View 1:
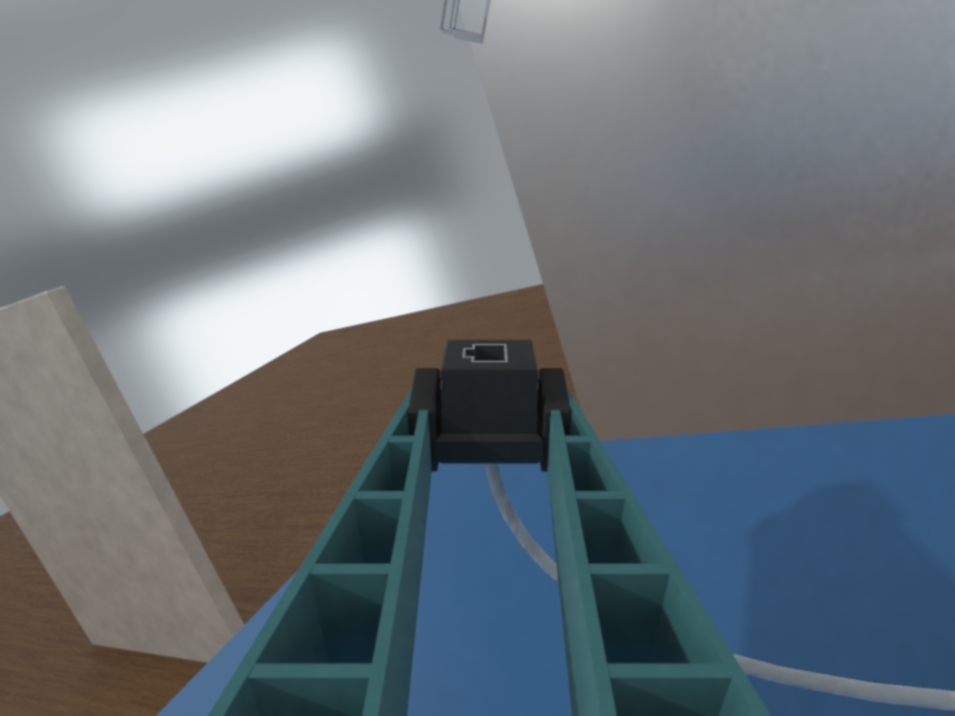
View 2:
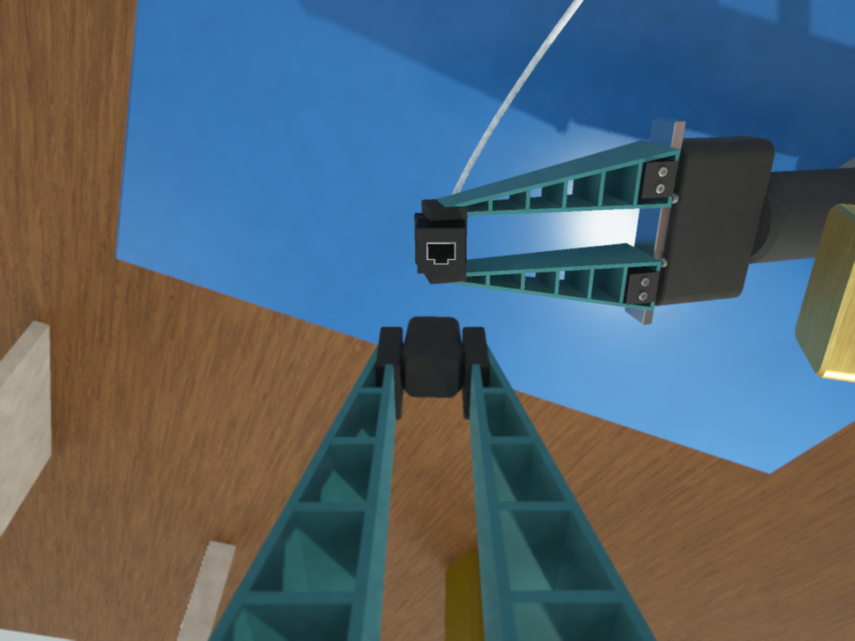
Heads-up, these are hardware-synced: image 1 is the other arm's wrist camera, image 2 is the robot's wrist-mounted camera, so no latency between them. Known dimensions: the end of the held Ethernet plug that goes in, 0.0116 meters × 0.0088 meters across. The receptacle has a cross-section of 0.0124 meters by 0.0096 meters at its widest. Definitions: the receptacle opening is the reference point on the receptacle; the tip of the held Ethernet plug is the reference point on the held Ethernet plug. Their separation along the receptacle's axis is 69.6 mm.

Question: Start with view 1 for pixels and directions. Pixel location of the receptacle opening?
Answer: [489, 352]

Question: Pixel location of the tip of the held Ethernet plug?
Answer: [466, 36]

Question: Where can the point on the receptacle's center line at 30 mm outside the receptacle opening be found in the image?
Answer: [489, 227]

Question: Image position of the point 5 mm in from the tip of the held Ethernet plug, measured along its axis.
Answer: [471, 10]

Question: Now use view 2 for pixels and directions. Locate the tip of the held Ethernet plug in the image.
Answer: [433, 325]

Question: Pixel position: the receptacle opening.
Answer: [441, 251]

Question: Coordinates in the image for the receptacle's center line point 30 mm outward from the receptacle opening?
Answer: [441, 273]

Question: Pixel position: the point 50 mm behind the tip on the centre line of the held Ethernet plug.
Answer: [432, 371]

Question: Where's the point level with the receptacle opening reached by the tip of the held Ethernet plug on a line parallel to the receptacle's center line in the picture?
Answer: [434, 261]

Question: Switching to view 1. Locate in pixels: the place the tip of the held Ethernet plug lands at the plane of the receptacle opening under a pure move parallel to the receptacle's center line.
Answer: [470, 348]

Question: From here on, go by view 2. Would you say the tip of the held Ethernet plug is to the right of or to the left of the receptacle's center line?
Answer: left

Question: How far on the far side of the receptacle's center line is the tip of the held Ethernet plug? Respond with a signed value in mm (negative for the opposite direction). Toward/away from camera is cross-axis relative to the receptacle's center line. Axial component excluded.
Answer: 4.8

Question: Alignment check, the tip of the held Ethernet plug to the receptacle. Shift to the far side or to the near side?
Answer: near side

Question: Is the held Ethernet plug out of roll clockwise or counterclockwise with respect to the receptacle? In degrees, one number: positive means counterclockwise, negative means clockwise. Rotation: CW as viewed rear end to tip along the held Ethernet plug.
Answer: -2

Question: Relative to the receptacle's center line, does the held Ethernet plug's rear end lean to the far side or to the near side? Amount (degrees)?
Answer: near side, 11°

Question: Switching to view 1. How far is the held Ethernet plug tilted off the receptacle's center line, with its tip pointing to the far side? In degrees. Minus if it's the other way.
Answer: 0
